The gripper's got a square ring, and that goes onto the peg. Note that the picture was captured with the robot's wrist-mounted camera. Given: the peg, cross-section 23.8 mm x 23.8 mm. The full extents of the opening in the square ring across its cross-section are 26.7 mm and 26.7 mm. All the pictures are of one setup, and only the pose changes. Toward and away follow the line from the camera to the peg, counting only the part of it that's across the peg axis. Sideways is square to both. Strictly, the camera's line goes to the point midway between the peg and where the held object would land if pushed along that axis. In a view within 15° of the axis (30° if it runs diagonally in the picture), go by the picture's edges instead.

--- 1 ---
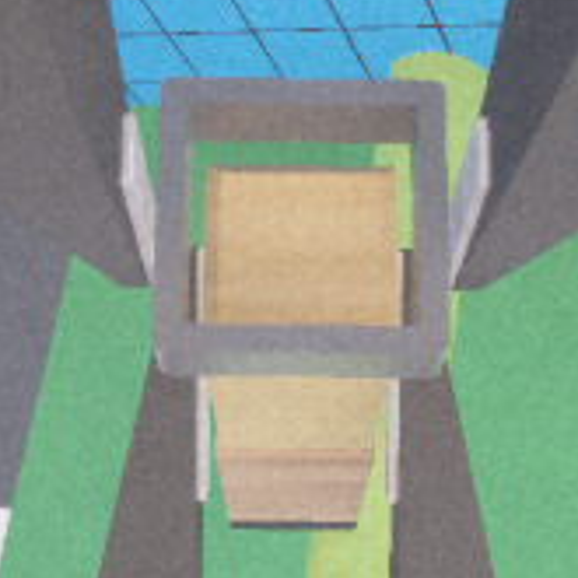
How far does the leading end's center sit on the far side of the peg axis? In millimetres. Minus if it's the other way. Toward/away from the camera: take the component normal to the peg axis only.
0

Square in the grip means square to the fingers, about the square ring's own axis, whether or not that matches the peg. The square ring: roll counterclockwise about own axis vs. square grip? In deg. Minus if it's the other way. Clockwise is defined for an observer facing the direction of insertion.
0.0

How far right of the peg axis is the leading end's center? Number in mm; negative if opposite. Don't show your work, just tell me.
0

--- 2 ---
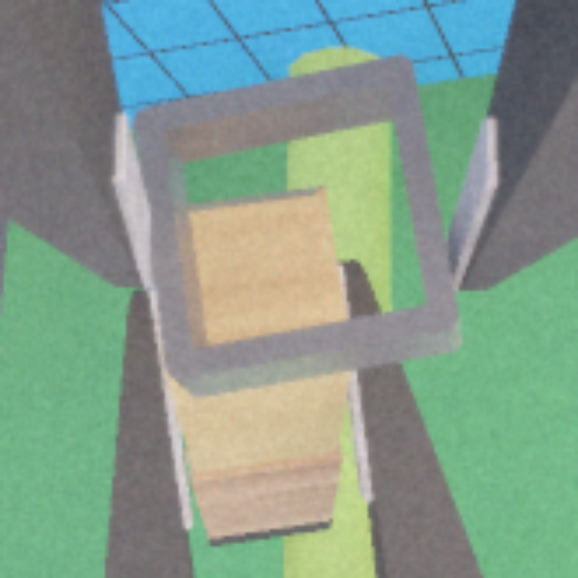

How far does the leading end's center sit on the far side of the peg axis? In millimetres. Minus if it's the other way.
1

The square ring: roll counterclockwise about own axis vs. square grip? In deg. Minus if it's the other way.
9.1

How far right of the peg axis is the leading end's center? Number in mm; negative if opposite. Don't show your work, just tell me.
7

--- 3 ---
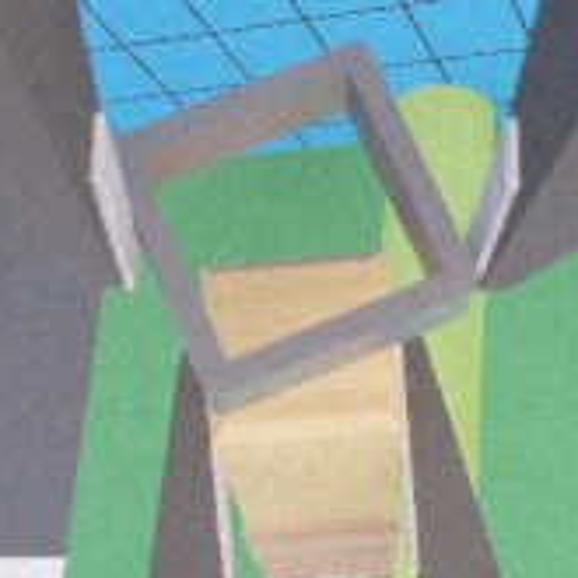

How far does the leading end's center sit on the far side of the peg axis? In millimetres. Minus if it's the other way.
10

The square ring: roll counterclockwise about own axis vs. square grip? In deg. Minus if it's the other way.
24.0

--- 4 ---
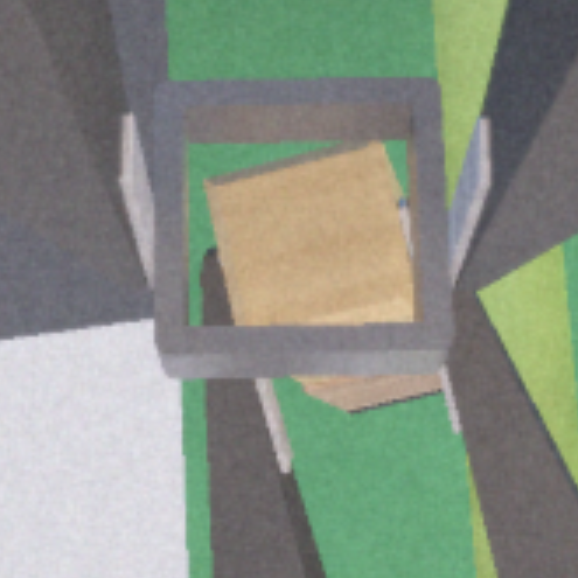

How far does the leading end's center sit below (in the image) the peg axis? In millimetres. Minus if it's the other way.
2

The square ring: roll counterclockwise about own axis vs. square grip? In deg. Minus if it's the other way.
1.8

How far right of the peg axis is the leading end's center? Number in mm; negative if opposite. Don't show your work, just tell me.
1

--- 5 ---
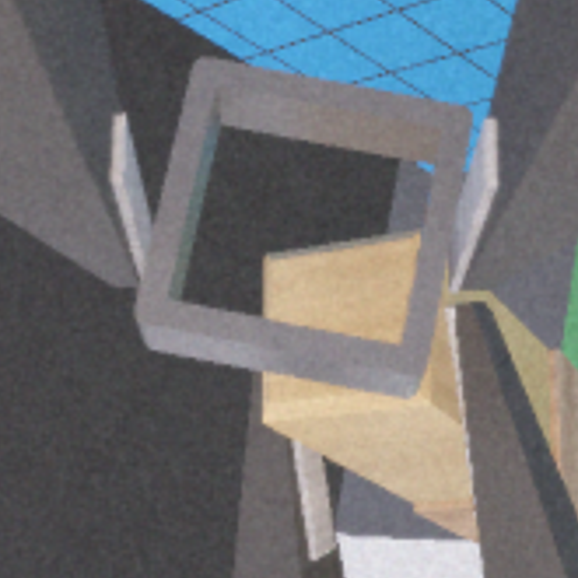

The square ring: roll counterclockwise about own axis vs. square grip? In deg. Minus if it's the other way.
-10.9

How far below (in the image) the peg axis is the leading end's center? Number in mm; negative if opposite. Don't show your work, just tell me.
-5

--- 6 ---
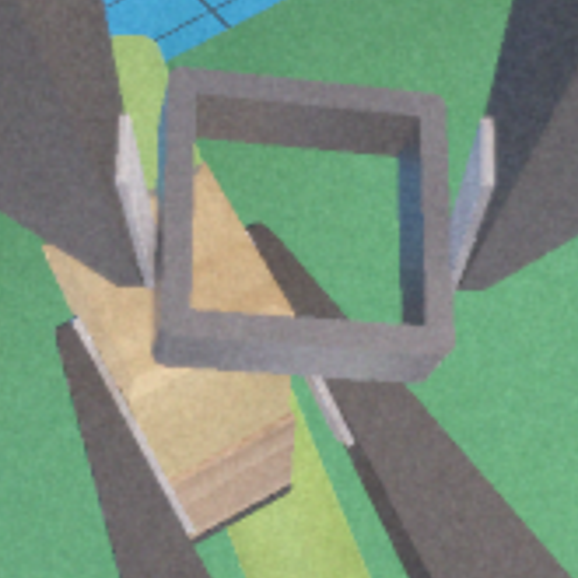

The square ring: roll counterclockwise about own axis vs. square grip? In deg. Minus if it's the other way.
0.5

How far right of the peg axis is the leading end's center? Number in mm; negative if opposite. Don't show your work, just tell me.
16

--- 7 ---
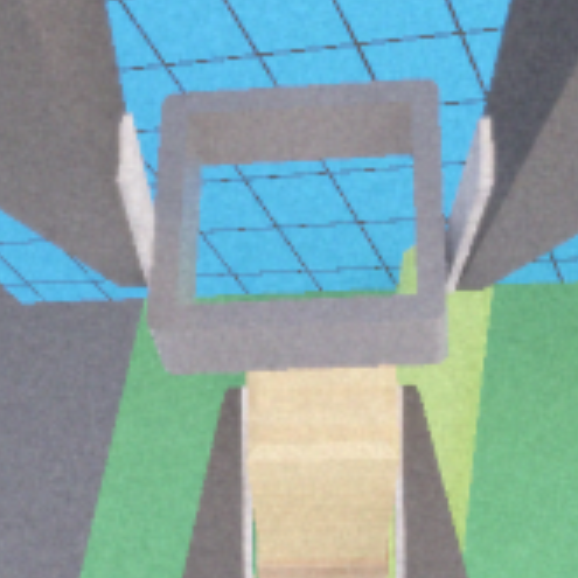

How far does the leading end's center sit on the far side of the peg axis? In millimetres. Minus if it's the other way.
-5

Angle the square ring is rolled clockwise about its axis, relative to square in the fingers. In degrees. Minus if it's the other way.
0.5

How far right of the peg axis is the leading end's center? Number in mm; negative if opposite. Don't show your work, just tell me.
-2

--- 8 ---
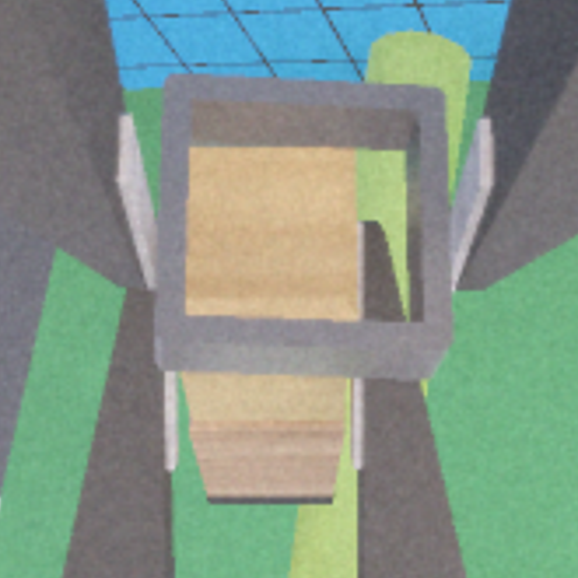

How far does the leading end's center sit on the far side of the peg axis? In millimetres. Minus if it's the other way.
-4

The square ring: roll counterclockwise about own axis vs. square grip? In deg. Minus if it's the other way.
0.1

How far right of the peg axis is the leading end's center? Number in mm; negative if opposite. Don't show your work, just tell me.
4
